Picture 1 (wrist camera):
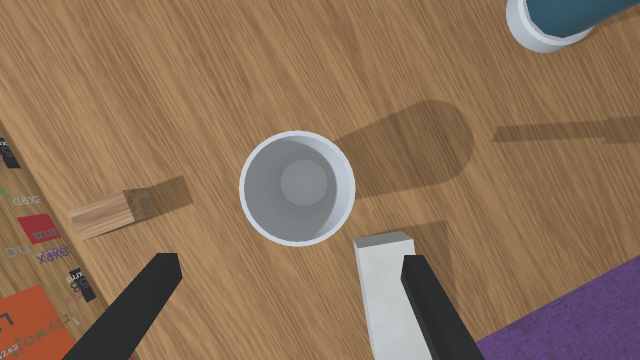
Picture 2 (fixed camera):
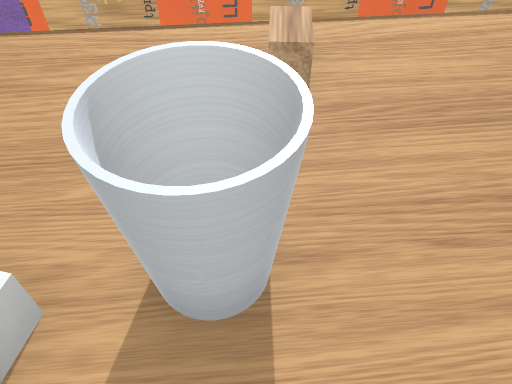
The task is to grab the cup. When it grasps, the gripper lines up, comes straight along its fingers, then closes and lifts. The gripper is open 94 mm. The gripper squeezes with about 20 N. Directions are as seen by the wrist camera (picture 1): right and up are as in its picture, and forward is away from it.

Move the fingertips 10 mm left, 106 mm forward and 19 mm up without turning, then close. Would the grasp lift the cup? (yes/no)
yes
